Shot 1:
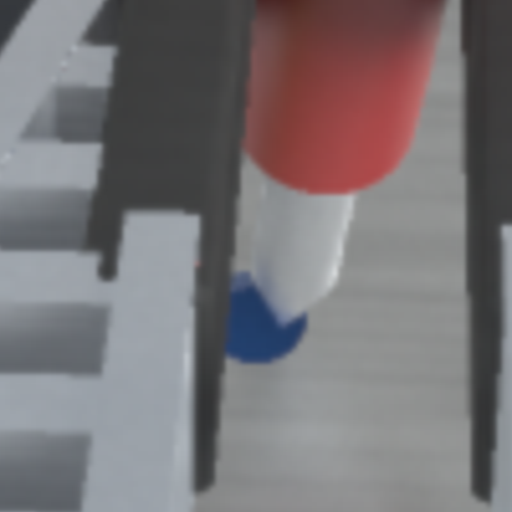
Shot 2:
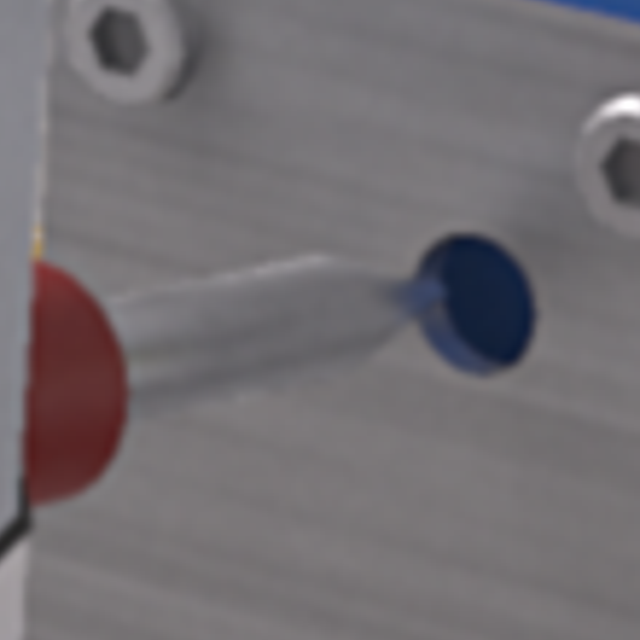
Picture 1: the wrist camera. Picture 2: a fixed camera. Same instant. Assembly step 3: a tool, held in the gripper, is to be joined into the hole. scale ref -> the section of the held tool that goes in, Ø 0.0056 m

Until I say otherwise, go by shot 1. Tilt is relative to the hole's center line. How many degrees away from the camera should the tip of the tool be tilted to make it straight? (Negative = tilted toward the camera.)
-5°
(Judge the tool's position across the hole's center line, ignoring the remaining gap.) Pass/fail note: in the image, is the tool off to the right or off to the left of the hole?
Off to the right
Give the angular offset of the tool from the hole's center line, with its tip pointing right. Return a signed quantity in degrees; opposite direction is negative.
-3
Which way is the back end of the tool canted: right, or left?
It's canted right.
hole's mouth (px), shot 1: (255, 316)
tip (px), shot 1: (283, 319)
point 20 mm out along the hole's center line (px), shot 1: (261, 154)
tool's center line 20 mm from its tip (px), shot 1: (310, 182)
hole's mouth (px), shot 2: (474, 304)
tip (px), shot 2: (438, 293)
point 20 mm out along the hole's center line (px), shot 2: (221, 407)
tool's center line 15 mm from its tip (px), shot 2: (236, 336)
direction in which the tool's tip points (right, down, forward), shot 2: [0.55, -0.15, 0.82]
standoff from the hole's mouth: 0.2 mm
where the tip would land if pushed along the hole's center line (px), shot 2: (441, 292)
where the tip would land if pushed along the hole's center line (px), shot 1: (283, 320)
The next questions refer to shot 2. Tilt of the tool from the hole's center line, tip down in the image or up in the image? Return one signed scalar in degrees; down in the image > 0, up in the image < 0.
6
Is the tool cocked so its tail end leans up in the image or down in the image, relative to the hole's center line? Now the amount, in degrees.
6° up
